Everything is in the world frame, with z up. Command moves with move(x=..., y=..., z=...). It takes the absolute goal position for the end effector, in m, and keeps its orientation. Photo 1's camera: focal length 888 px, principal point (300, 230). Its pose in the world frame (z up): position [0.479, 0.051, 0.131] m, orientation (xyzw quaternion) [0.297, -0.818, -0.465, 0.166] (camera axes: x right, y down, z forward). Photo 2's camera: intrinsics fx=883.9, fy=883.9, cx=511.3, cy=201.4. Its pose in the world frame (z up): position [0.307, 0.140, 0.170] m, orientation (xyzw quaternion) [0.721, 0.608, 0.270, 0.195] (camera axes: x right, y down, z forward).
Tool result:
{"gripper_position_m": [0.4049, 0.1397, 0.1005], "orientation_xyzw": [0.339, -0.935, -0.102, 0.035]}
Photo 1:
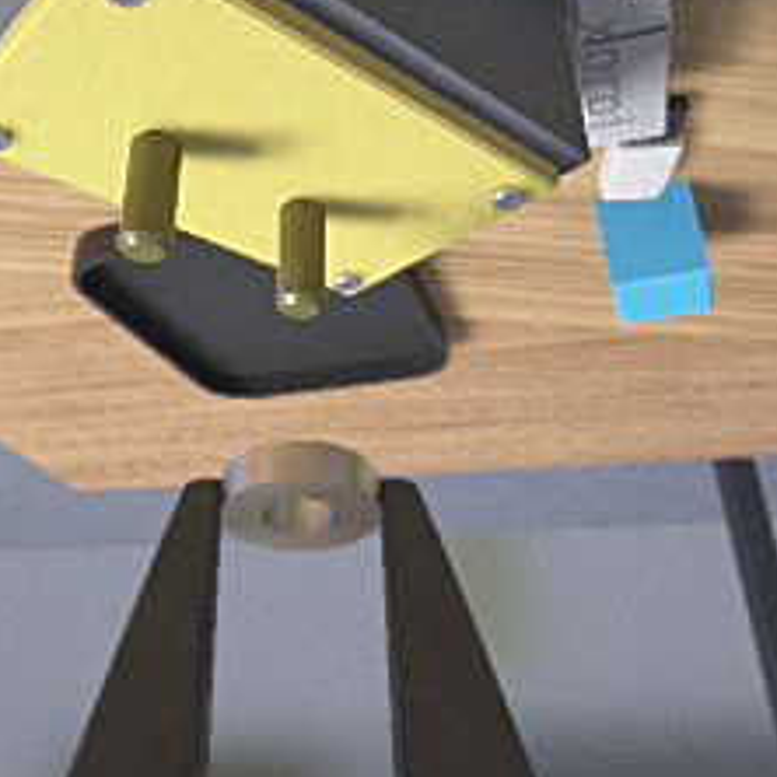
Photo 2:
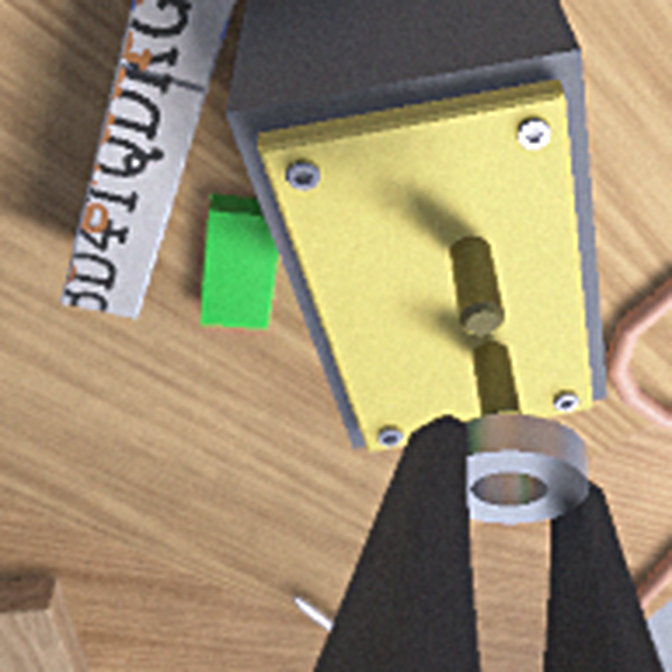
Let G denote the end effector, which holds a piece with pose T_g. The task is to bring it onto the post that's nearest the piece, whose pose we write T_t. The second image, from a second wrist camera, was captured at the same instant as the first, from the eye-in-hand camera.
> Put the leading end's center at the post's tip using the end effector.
move(x=0.4053, y=0.1392, z=0.0766)
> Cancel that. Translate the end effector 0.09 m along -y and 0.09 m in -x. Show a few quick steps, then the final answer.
Now at [0.4049, 0.1397, 0.1005]
Move by [-0.0900, -0.0900, 0.0000]
x: 0.4049 - 0.0900 = 0.3149
y: 0.1397 - 0.0900 = 0.0497
z: 0.1005 + 0.0000 = 0.1005
=> move(x=0.3149, y=0.0497, z=0.1005)
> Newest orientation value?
[0.339, -0.935, -0.102, 0.035]
